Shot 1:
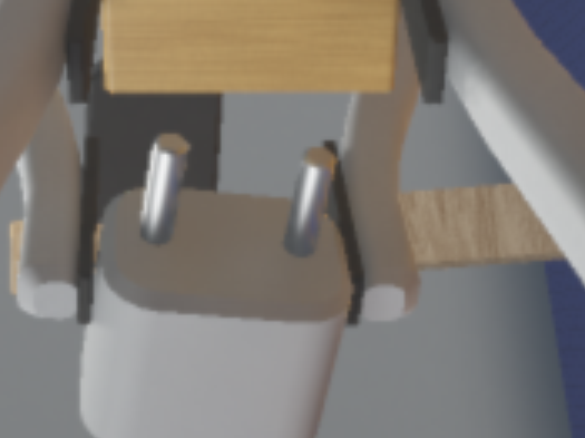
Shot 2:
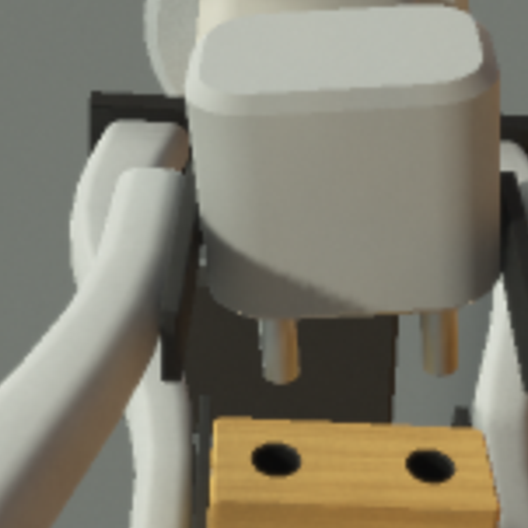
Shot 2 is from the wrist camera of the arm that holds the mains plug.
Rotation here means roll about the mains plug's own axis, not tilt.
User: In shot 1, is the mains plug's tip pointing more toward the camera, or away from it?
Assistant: Toward
